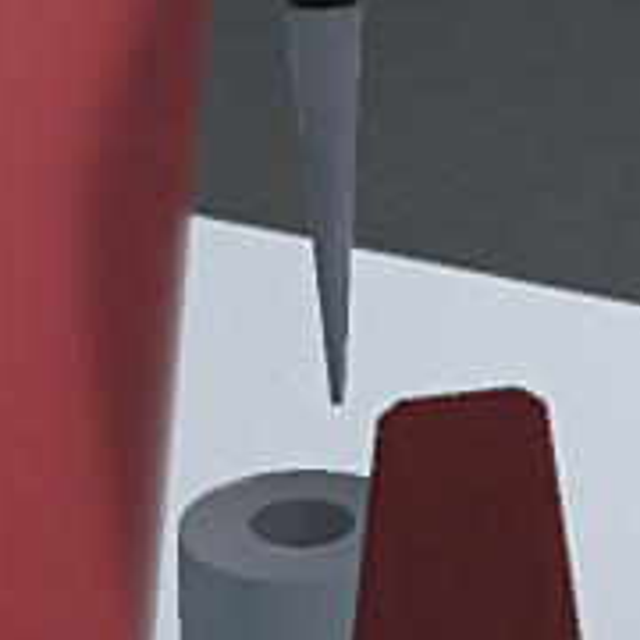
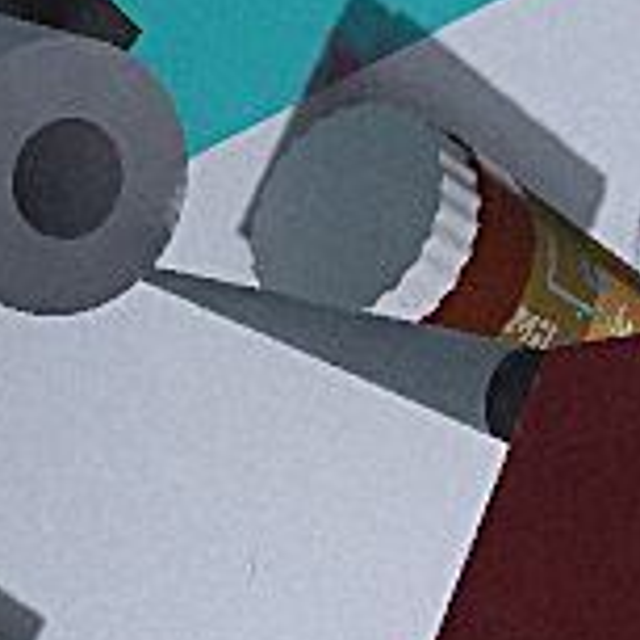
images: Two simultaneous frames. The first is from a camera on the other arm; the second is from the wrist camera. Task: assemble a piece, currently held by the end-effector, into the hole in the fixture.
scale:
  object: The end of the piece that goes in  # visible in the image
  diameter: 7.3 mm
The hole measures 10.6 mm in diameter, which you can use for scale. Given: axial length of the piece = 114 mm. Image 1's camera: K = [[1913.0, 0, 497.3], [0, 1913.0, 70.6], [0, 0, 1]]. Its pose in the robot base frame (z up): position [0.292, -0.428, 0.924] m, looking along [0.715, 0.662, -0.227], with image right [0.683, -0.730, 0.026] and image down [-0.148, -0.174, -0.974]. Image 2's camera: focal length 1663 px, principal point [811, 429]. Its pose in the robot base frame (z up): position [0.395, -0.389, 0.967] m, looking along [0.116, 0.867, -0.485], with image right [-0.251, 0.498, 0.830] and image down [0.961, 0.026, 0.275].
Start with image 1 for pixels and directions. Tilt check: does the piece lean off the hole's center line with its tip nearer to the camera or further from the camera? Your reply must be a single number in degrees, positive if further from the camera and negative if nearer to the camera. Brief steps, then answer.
If it were straight, the piece would be seen about 67° from end-on
It's seen about 68° from end-on
Its tail end leans 68 - 67 = 1° further from the camera, so its tip points nearer to the camera
Final answer: -1
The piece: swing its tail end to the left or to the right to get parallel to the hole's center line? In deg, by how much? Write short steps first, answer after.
Tip at [337, 402]
30 mm back along its center line: [327, 111]
If it were straight, that would be at [339, 112]
The difference has a component of 12.8 px to the left
At about 10.36 px/mm, that's 12.8 / 10.36 = 1.2 mm
Its tail end leans asin(1.2 / 30) = 2° that way, so its tip points to the right
Final answer: right, 2 degrees
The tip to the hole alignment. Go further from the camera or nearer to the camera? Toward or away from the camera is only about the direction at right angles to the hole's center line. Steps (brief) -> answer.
Image 1: tip at [337, 402], hole at [302, 522]
Image 2: tip at [145, 272], hole at [69, 179]
Let g be the gap along the axis, d the offset away from image 1's camera, and s the offset to the right in image 1
s ≈ 3.5 mm
In image 1 it looks 11.6 mm out along the axis: 0.9 g + 0.44 d = 11.6
In image 2 it looks 5.5 mm across the axis (down is positive): 0.56 d + 0.83 s = 5.5
Solving: g = 10.6 mm, d = 4.6 mm
Final answer: nearer
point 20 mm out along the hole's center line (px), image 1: [302, 332]
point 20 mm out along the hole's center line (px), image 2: [220, 229]
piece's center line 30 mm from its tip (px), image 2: [409, 359]
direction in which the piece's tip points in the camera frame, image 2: [-0.86, -0.26, 0.45]
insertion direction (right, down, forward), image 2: [-0.83, -0.28, 0.48]
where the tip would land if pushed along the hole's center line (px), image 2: [68, 244]
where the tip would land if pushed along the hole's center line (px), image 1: [337, 500]
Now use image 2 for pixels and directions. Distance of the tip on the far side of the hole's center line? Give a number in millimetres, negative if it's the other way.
+2.0
